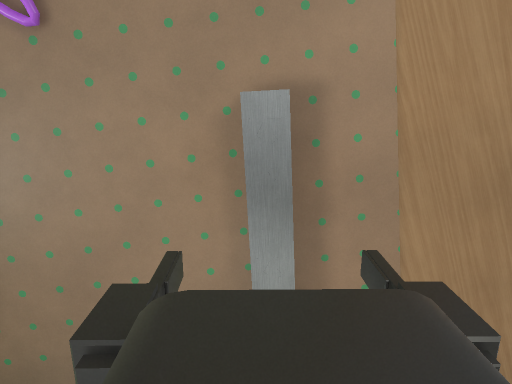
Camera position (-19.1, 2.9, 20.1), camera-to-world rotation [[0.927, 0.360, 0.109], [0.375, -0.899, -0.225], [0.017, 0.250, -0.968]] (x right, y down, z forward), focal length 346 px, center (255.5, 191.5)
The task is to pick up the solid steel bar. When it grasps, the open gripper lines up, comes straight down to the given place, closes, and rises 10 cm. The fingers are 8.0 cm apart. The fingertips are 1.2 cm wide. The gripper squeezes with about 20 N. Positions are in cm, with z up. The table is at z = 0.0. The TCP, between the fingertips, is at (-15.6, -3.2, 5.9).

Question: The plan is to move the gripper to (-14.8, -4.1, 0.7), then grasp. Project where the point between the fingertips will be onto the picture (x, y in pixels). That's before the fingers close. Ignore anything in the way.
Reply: (273, 242)

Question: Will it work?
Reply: Yes

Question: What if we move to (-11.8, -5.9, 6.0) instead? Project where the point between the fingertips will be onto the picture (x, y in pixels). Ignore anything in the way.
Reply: (324, 340)

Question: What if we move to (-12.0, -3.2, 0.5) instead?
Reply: (320, 242)

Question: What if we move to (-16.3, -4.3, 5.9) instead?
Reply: (247, 279)

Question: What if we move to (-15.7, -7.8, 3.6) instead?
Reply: (235, 316)

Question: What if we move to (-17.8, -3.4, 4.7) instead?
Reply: (227, 240)

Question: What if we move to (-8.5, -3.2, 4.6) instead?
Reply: (399, 298)

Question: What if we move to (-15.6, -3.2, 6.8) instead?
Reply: (273, 273)
